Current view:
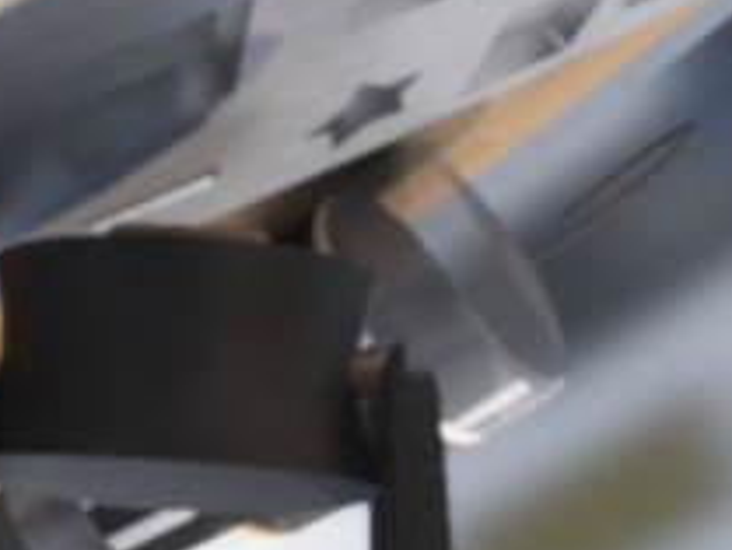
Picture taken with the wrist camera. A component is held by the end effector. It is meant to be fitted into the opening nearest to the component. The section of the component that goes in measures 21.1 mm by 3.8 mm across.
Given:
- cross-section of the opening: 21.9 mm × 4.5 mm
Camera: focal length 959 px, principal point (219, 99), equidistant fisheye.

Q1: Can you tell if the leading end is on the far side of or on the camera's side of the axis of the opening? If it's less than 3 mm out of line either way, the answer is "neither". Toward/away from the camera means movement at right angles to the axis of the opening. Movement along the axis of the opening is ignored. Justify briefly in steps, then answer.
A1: Leading end at (187, 232), opening at (152, 201)
Gap along the axis ≈ 9.0 mm
Pushed straight in, it lands at (158, 175)
Its miss has a component of 20.7 px towards the camera
Scale that way ≈ 2.56 px/mm
Offset = 20.7 / 2.56 = 8.1 mm
Final answer: camera's side
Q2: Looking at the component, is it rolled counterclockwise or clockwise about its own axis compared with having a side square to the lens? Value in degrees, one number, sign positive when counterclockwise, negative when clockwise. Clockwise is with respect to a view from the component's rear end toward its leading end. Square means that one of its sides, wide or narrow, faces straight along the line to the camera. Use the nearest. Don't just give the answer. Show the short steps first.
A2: Across its leading end, its midline runs from (112, 228) to (262, 235)
Square to the camera, that would run from (112, 225) to (262, 238)
So it's rolled about 4° counterclockwise
Final answer: +4
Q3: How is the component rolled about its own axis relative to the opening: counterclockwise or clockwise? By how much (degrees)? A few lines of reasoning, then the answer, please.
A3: Across its leading end, its midline runs from (112, 228) to (262, 235)
Matched to the opening, that would run from (112, 226) to (262, 237)
So it's rolled about 2° counterclockwise
Final answer: counterclockwise, 2°
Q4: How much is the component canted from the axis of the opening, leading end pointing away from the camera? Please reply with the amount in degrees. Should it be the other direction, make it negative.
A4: +18
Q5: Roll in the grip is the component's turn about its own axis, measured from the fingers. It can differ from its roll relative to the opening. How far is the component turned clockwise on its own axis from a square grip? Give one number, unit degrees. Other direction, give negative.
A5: 0
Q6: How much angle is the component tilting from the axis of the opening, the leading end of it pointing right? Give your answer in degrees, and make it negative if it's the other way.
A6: +27
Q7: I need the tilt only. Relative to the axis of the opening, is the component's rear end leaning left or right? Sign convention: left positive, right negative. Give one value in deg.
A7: +27
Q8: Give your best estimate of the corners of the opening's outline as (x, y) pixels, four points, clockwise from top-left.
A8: (81, 224), (221, 166), (218, 179), (83, 235)
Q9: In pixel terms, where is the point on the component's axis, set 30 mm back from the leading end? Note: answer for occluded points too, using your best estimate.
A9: (169, 452)
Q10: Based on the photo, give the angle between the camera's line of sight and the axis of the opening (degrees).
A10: 70°
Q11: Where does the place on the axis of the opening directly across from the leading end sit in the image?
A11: (180, 255)
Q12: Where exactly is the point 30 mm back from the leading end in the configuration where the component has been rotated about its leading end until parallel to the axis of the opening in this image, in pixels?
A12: (295, 438)
